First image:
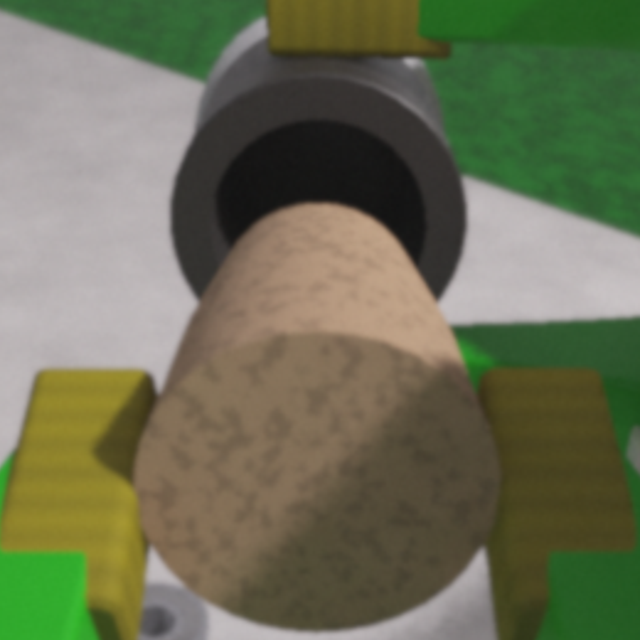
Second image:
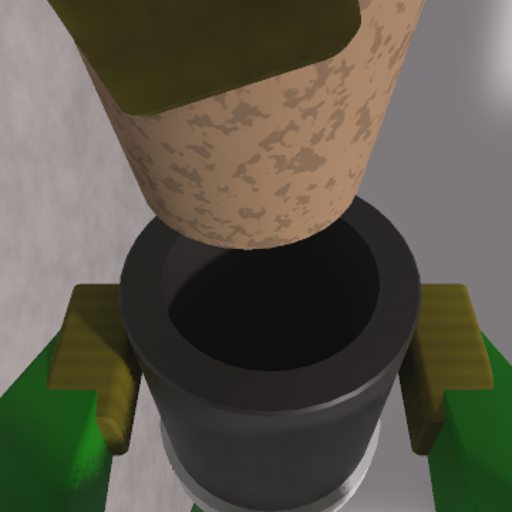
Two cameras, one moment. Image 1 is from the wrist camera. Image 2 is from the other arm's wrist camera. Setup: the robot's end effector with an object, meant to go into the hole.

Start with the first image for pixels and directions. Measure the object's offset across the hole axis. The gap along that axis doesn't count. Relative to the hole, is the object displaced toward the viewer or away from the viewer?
Away from the viewer
